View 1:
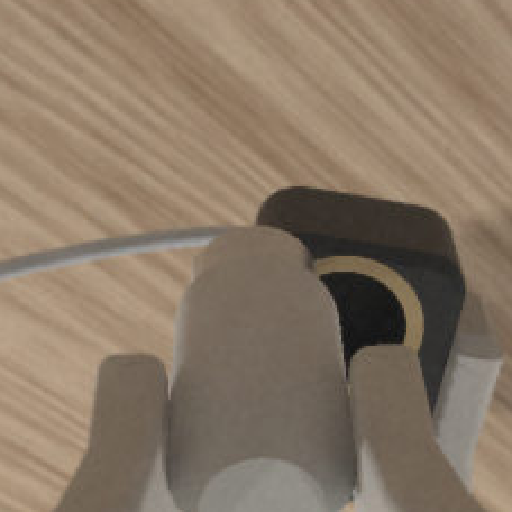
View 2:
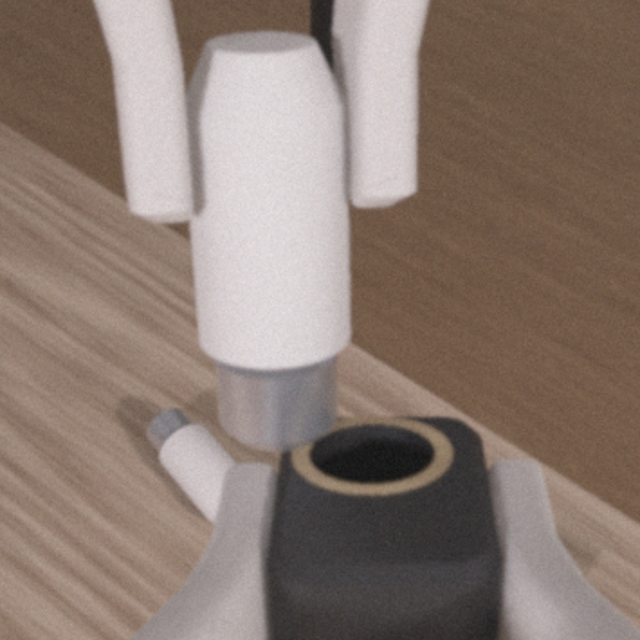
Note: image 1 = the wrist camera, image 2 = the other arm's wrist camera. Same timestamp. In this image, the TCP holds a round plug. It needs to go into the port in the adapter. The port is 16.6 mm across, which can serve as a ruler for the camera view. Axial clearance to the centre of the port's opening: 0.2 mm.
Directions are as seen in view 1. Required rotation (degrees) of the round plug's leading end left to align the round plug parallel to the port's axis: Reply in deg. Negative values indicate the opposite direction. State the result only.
-1
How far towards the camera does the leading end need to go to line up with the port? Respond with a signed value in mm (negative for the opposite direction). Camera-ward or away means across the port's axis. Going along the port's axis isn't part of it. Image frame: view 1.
-9
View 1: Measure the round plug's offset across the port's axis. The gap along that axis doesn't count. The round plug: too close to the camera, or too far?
Too close
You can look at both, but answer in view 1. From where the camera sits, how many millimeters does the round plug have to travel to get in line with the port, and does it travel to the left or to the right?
11 mm, to the right
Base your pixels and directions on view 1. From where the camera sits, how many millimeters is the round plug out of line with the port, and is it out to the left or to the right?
11 mm, to the left
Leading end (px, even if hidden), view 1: (254, 273)
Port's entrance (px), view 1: (341, 328)
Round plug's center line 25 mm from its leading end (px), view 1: (258, 376)
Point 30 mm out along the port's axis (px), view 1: (356, 459)
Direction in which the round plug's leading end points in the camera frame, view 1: [0.00, -0.48, 0.88]
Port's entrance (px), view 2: (372, 453)
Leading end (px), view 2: (279, 431)
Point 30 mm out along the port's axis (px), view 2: (367, 232)
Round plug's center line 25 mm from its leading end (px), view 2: (271, 255)
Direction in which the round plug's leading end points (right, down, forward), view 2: [0.01, 0.88, 0.48]
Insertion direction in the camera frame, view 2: [0.02, 0.88, 0.48]
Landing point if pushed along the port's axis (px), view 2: (279, 433)
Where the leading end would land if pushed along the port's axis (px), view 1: (254, 273)
